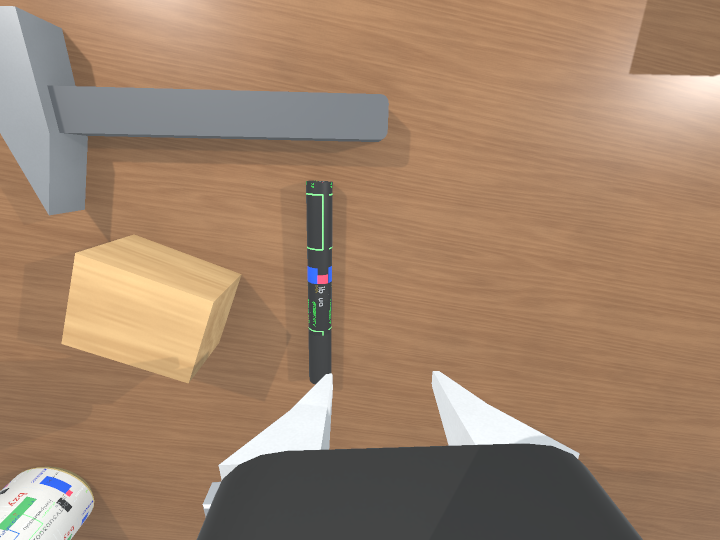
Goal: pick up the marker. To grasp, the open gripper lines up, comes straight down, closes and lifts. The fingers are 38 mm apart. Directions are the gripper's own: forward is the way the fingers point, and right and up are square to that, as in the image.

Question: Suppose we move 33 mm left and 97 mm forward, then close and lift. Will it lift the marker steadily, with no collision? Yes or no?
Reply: Yes
